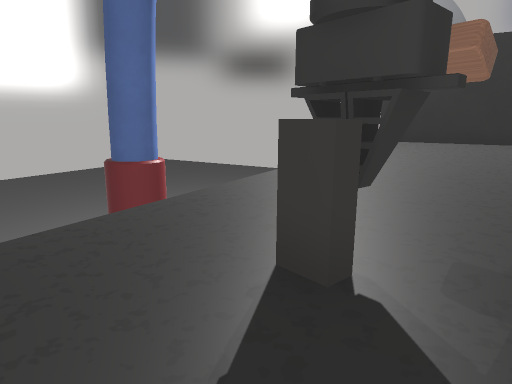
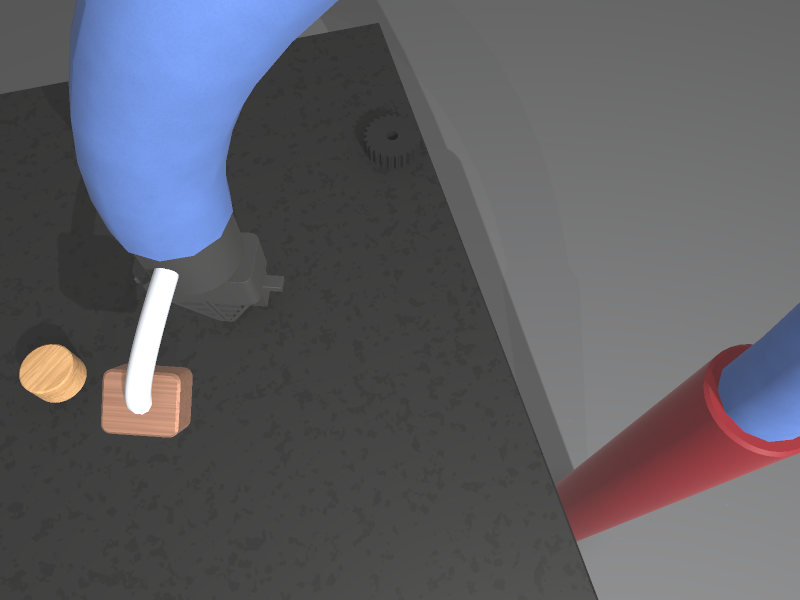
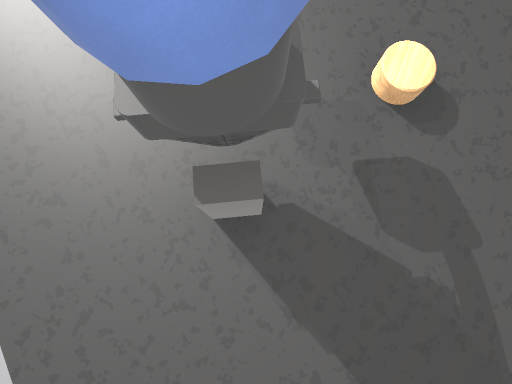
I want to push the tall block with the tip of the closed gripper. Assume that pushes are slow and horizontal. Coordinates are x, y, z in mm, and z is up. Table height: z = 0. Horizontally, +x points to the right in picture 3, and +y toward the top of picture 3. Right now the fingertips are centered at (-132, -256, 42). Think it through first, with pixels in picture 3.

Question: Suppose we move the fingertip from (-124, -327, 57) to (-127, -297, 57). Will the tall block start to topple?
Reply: Center of mass: (232, 194)
Path: (235, 245) to (231, 194)
The push is 57 mm up, and the edge of the base is 10 mm past the center of mass.
Tipping takes table friction over about 0.2, and most tables have more.
Answer: Yes
